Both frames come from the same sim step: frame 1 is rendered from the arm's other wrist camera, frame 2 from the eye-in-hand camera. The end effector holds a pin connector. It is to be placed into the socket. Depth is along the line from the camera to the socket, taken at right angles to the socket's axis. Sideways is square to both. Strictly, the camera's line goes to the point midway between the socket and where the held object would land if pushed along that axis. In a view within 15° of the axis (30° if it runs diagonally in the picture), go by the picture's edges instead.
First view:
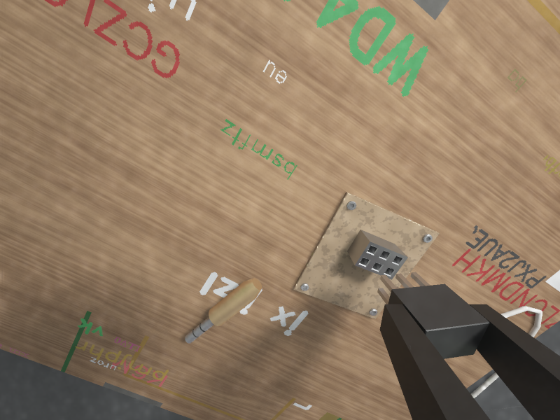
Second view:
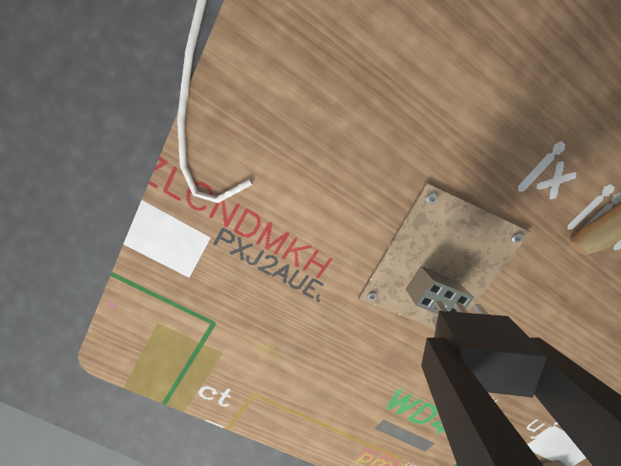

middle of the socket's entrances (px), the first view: (381, 261)
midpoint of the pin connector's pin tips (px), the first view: (396, 282)
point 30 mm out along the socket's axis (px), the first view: (411, 301)
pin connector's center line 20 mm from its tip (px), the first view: (425, 314)
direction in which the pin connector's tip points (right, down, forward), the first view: [-0.14, -0.38, 0.91]
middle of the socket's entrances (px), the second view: (445, 301)
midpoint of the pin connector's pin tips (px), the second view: (455, 312)
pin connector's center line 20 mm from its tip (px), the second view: (477, 344)
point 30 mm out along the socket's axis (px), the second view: (484, 347)
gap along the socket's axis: 13.1 mm
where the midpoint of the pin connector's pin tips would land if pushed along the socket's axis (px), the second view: (441, 295)
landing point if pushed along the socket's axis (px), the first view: (384, 266)

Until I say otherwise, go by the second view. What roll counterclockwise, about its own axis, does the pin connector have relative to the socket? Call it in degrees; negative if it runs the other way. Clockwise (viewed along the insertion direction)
+24

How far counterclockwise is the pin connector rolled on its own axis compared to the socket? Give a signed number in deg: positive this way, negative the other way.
+24

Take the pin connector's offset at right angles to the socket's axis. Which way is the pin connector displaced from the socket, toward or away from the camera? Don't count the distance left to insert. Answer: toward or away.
toward

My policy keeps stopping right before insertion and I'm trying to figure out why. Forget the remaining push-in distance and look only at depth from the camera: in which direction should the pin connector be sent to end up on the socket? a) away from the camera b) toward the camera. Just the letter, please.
a

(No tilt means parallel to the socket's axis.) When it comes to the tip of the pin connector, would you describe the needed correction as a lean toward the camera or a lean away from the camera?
Toward

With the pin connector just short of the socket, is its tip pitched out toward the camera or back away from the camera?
Back away from the camera

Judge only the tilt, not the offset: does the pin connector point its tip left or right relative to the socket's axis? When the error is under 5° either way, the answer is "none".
none

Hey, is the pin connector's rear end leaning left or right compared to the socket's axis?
left
